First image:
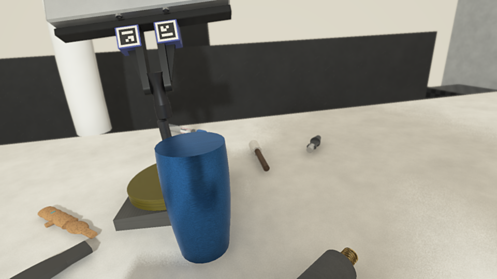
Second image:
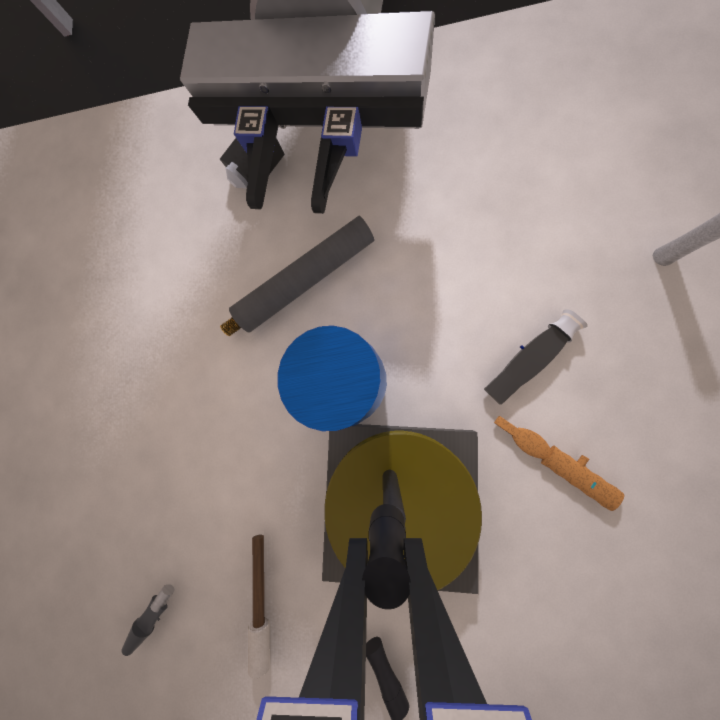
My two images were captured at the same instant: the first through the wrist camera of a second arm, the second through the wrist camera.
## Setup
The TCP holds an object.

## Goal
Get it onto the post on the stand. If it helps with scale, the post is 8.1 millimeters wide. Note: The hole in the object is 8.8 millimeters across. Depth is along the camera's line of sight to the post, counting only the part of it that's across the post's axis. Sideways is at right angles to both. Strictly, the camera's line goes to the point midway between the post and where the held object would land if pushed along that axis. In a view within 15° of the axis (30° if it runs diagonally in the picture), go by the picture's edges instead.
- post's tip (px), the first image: [161, 118]
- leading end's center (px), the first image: [164, 117]
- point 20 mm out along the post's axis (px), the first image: [155, 94]
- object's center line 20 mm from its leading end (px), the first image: [159, 92]
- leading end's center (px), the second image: [387, 521]
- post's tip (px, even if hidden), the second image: [394, 520]
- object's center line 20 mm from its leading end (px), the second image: [386, 550]
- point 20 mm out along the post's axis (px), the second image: [398, 548]
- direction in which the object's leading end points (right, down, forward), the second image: [0.10, 0.10, 0.99]
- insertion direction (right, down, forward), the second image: [0.07, 0.12, 0.99]
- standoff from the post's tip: 1 mm
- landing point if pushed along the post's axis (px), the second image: [387, 520]
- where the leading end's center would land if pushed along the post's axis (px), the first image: [165, 118]
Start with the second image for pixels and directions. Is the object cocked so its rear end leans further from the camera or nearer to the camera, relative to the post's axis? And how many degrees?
0°
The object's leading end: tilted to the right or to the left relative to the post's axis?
right
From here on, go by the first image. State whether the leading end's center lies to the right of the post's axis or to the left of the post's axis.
right
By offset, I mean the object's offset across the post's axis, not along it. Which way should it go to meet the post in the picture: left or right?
Left
